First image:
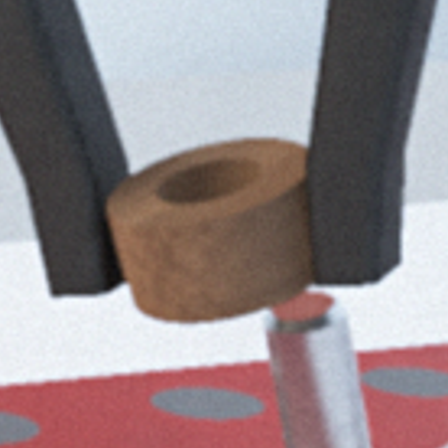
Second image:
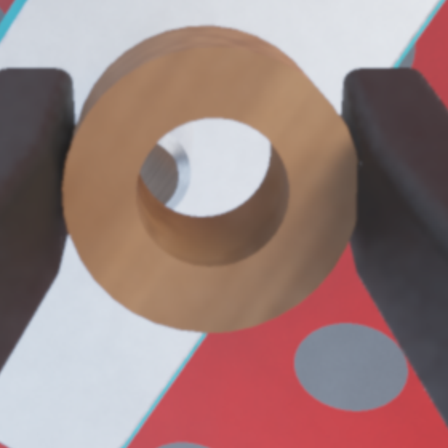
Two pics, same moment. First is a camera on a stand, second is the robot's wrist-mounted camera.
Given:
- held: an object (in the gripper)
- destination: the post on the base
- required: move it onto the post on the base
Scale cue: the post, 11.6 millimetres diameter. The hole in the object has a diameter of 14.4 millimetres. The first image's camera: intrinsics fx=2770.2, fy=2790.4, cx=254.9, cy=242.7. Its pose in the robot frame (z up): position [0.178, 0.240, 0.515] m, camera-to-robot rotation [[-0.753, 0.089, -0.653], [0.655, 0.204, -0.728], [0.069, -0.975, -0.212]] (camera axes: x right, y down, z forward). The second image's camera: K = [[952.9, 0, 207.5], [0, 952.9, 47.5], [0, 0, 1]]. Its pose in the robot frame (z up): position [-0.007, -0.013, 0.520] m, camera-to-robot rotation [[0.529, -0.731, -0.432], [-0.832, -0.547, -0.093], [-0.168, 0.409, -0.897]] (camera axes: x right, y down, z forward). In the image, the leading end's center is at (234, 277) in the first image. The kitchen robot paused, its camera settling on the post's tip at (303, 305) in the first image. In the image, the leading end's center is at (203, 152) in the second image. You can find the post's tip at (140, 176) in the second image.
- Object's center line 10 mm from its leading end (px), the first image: (216, 208)
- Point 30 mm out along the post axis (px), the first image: (267, 97)
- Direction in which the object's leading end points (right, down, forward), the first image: [0.23, 0.90, 0.37]
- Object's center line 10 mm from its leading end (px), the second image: (210, 180)
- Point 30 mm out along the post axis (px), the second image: (116, 283)
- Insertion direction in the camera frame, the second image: [0.00, -0.17, 0.99]
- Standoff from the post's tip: 6.9 mm
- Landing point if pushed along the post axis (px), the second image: (203, 135)
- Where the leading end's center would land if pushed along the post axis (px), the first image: (242, 323)

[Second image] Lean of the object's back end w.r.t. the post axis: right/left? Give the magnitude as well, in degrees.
Right, 4°

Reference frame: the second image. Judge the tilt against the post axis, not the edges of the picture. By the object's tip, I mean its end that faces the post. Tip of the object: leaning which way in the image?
Left

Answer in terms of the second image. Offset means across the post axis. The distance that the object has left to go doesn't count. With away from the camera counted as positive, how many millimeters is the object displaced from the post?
-5.8 mm

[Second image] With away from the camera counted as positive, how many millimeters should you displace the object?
5.8 mm

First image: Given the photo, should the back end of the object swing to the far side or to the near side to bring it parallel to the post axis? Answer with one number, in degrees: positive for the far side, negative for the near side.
-1

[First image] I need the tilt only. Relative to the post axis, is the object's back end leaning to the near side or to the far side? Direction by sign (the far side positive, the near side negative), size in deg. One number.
1

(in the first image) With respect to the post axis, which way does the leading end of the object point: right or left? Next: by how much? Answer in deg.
Right, 4°
